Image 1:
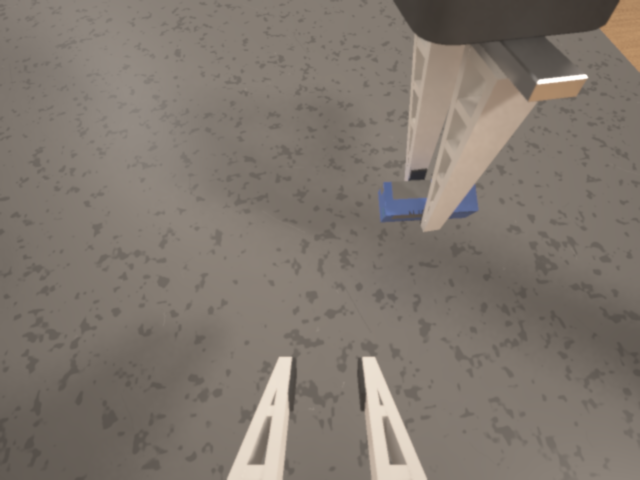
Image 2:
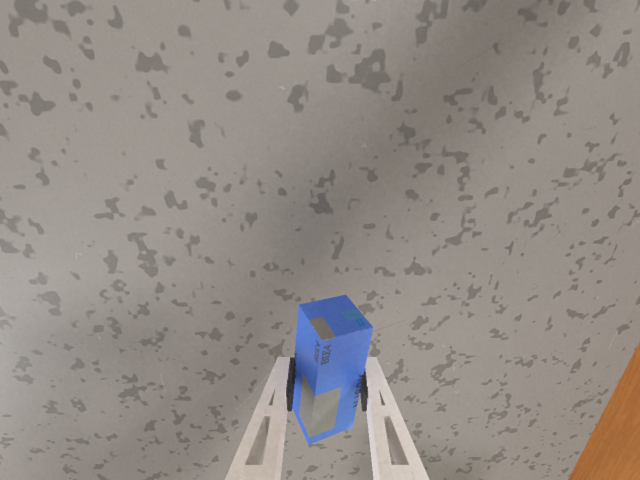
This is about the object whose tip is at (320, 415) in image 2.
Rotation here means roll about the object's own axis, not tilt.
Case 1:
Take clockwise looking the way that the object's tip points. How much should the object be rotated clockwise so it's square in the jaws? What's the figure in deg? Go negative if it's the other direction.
+26.0

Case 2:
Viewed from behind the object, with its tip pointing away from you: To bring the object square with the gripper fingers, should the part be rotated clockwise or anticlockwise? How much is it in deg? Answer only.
26.0° clockwise
